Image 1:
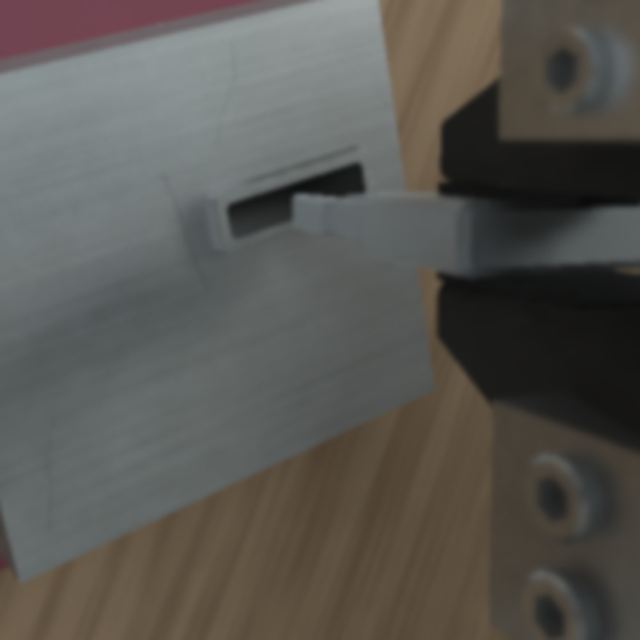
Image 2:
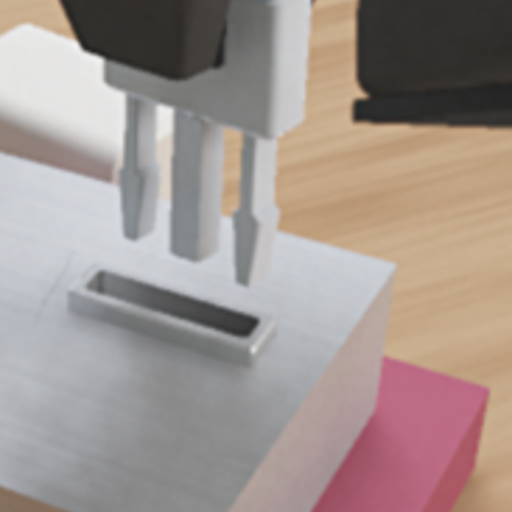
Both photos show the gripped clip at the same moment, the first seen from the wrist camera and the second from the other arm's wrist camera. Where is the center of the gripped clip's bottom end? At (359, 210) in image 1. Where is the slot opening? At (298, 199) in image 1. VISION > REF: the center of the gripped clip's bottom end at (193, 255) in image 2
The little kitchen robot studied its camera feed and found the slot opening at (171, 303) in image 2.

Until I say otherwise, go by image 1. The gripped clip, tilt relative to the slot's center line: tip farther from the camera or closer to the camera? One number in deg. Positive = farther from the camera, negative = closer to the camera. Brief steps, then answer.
If it were straight, the gripped clip would be seen about 39° from end-on
It's seen about 33° from end-on
Its tail end leans 39 - 33 = 6° closer to the camera, so its tip points farther from the camera
So: 6

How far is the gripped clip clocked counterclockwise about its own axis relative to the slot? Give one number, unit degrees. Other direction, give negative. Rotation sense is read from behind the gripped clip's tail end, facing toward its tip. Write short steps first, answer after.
Across its tip, its midline runs from (359, 226) to (359, 194)
Matched to the slot, that would run from (362, 225) to (356, 194)
So it's rolled about 15° clockwise
So: -15

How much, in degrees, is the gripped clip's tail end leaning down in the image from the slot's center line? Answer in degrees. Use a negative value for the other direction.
-3

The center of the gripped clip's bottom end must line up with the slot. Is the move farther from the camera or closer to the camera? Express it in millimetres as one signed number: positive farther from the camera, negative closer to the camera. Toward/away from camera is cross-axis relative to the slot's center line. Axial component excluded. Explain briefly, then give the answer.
Image 1: tip at (359, 210), slot at (298, 199)
Image 2: tip at (193, 255), slot at (171, 303)
Let g be the gap along the axis, d the offset away from image 1's camera, and s the offset downward in image 1
s ≈ -0.3 mm
In image 1 it looks 8.5 mm out along the axis: 0.58 g + 0.82 d = 8.5
In image 2 it looks 6.4 mm out along the axis: 0.81 g - 0.45 d - 0.38 s = 6.4
Solving: g = 9.7 mm, d = 3.5 mm
So: -3.5
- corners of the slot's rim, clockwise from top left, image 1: (225, 204), (361, 160), (366, 194), (232, 241)
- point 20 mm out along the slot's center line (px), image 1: (387, 219)
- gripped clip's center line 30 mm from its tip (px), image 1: (509, 229)
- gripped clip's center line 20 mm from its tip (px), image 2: (198, 114)
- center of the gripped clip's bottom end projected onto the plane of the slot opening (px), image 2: (189, 315)
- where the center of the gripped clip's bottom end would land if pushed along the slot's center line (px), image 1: (318, 201)

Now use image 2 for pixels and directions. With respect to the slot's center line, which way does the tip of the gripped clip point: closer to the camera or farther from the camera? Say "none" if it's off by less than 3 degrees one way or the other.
closer

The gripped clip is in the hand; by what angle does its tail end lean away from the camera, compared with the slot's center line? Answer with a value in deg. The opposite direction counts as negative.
6

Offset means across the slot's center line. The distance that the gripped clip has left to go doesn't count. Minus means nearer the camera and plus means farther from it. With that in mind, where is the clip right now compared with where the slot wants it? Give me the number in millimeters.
-2.4 mm

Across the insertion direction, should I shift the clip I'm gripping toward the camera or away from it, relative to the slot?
I should shift it away from the camera.
